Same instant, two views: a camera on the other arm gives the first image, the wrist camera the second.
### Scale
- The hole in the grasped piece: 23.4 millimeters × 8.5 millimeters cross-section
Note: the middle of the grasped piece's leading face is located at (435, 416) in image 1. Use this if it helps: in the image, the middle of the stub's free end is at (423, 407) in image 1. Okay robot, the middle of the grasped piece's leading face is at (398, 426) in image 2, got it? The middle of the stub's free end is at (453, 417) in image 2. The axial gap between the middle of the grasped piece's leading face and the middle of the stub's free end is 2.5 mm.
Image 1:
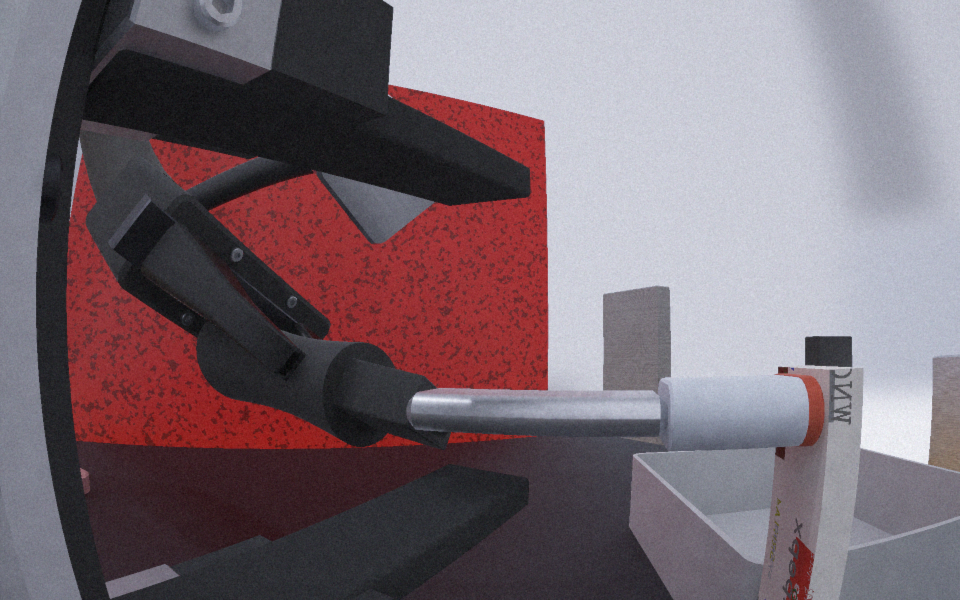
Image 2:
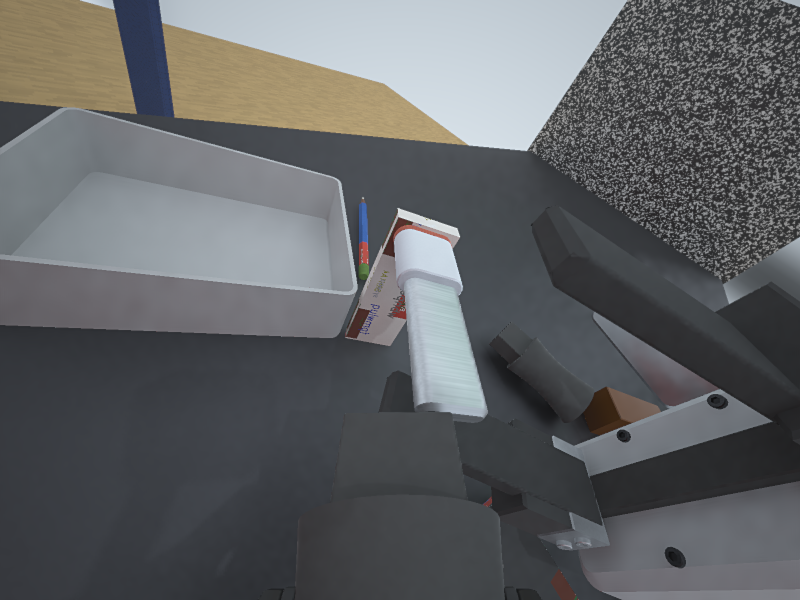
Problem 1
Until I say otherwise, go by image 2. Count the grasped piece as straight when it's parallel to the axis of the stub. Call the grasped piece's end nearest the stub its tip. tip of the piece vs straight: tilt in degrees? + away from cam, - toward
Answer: +12°
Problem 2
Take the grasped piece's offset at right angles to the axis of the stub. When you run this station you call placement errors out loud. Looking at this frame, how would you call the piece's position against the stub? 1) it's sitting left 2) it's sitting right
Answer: 1
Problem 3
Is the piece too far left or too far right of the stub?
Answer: left
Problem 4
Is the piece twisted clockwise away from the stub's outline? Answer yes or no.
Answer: No
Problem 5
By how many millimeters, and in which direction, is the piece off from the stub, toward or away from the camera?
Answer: 3.7 mm toward the camera
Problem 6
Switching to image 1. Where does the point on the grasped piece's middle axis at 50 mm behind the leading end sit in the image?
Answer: (292, 374)
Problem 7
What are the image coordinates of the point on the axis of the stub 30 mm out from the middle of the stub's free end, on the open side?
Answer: (312, 399)
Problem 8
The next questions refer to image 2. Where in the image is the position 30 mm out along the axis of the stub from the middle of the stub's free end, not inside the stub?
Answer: (477, 558)
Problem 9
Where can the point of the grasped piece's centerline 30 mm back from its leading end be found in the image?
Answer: (399, 576)
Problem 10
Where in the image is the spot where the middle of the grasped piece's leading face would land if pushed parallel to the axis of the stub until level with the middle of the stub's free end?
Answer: (397, 417)
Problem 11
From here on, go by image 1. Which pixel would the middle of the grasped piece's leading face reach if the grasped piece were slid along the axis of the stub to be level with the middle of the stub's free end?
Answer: (444, 416)
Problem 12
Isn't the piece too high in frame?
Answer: No
